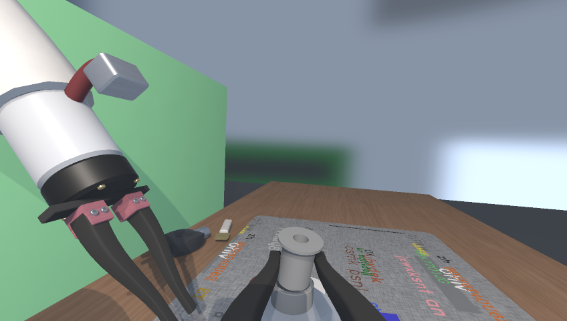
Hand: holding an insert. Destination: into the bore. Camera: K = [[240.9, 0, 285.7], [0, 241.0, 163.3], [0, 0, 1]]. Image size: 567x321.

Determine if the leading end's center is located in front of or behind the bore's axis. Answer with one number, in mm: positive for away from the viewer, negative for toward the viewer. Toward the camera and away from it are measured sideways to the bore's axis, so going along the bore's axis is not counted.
-3.5

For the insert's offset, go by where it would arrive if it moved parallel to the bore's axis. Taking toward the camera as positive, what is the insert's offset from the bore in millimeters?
3.5 mm

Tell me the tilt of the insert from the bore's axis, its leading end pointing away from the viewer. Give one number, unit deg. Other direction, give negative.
8.4

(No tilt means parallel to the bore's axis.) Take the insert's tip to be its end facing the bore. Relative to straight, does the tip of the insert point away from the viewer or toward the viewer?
away

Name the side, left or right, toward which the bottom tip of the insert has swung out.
left

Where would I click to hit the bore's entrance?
[292, 281]

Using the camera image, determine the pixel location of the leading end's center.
[293, 278]

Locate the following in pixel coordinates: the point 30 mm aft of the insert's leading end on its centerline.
[300, 242]

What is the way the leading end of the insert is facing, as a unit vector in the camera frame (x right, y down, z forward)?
[-0.15, 0.96, 0.24]

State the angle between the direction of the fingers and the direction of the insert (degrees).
77.4°

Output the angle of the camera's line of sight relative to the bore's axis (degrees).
59.1°

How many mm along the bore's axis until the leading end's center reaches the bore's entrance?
4.2 mm

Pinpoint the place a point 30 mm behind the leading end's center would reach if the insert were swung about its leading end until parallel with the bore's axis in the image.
[295, 239]

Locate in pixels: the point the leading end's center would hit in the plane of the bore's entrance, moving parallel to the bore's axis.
[293, 284]
